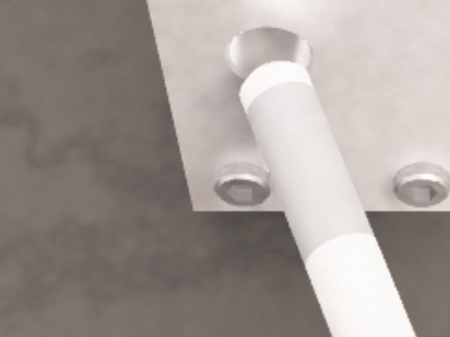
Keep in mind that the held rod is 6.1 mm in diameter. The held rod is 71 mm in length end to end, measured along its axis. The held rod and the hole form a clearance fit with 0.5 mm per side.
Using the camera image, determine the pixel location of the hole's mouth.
(269, 57)

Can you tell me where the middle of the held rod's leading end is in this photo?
(270, 78)

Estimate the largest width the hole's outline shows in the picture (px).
82

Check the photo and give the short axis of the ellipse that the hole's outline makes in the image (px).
53

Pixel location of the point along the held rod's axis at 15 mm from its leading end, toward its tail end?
(329, 224)

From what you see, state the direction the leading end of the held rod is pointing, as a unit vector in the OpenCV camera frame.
[-0.34, -0.88, 0.34]

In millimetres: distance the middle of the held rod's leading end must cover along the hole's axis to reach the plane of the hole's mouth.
2 mm

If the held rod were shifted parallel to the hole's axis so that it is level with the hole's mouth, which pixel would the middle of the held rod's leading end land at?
(272, 57)

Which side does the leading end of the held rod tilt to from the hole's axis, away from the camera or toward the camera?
toward

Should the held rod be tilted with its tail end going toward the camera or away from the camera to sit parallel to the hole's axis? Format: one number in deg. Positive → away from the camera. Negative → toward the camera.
-2

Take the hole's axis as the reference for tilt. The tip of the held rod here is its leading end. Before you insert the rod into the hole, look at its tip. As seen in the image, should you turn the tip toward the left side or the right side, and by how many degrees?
The right side, 21 degrees

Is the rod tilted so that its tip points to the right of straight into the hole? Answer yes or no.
no
